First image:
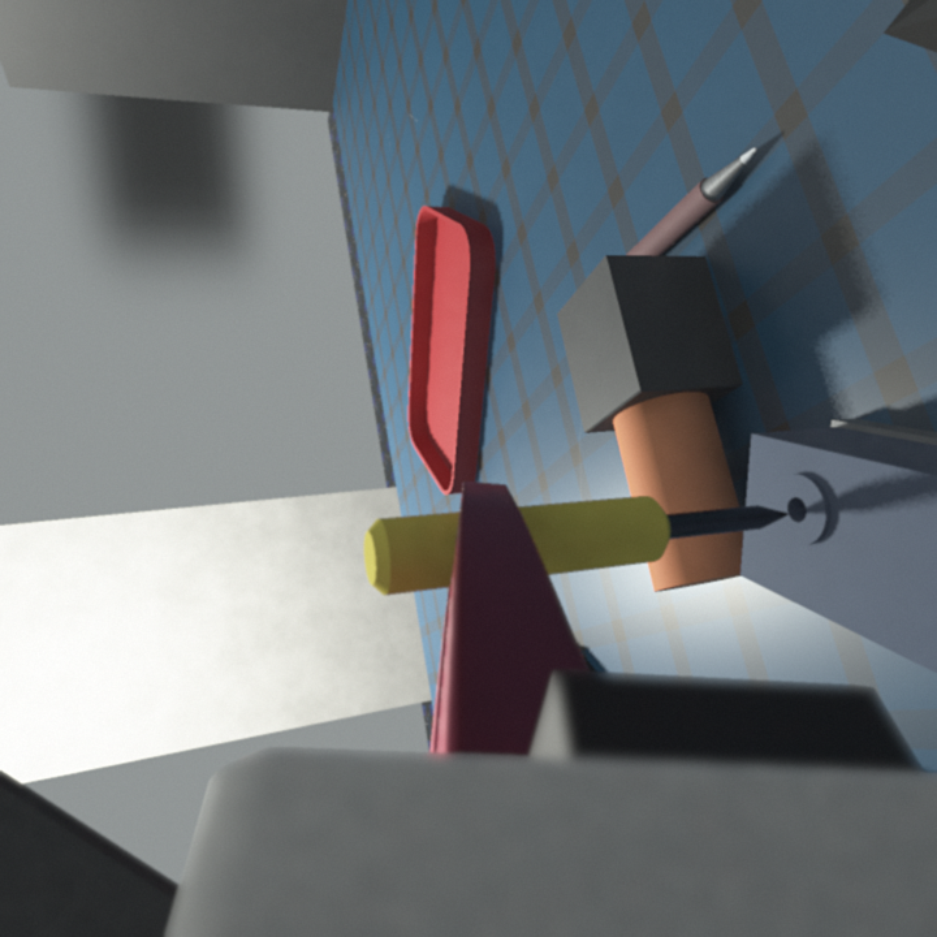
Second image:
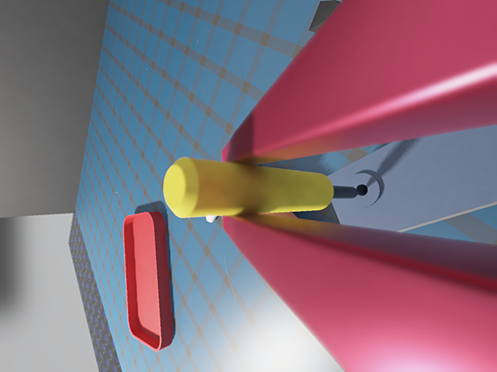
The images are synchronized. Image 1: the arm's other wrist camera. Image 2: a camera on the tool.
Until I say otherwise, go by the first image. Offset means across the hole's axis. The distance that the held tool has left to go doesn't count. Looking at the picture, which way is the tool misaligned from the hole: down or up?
Down

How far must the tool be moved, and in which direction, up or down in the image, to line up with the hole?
0.7 mm up

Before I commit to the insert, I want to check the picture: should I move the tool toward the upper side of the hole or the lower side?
Move it toward the upper side in the picture.

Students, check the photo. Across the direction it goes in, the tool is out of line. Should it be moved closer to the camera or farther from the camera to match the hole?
Closer

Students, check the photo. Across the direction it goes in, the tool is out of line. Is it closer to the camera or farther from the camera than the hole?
Farther
